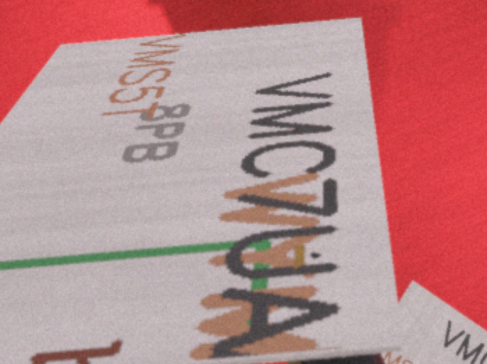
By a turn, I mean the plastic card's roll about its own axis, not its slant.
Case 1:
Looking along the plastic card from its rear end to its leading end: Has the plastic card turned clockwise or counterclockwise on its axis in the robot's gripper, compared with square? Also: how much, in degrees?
counterclockwise, 10°
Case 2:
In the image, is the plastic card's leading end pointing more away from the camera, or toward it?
away
